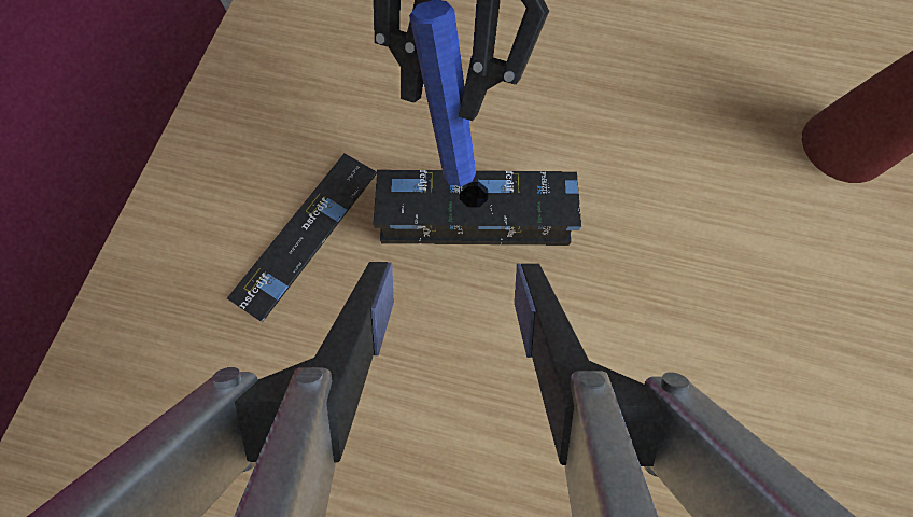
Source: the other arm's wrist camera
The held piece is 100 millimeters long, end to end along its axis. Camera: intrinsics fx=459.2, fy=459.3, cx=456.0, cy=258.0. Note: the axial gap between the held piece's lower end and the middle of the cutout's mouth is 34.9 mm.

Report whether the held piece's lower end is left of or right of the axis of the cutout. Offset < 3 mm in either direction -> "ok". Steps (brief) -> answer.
Tip at x=460, y=176, cutout at x=473, y=194
Gap along the axis ≈ 34.9 mm
Pushed straight in, it lands at x=459, y=201
Its miss has a component of 13.4 px left
Scale that way ≈ 1.47 px/mm
Offset = 13.4 / 1.47 = 9.1 mm
So: Left
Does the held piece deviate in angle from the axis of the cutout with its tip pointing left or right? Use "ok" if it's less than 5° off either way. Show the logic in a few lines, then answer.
Tip at x=460, y=176
50 mm back along its center line: x=448, y=106
If it were straight, that would be at x=460, y=127
The difference has a component of 14.4 px left
At about 1.95 px/mm, that's 14.4 / 1.95 = 7.4 mm
Its top leans asin(7.4 / 50) = 9° that way, so its tip points right
So: Right
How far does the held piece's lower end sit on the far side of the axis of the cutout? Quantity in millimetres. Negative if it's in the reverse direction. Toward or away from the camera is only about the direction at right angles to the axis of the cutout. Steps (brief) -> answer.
Tip at x=460, y=176, cutout at x=473, y=194
Gap along the axis ≈ 34.9 mm
Pushed straight in, it lands at x=459, y=201
Its miss has a component of 8.1 px toward the camera
Scale that way ≈ 1.33 px/mm
Offset = 8.1 / 1.33 = 6.1 mm
So: -6.1
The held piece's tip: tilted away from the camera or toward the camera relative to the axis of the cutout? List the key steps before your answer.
Tip at x=460, y=176
50 mm back along its center line: x=448, y=106
If it were straight, that would be at x=460, y=127
The difference has a component of 23.2 px away from the camera
At about 1.66 px/mm, that's 23.2 / 1.66 = 14.0 mm
Its top leans asin(14.0 / 50) = 16° that way, so its tip points toward the camera
So: Toward
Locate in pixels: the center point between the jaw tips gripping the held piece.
x=439, y=107
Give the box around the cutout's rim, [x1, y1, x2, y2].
[459, 181, 487, 206]
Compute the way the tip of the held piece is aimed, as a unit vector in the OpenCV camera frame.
[0.13, 0.58, 0.81]
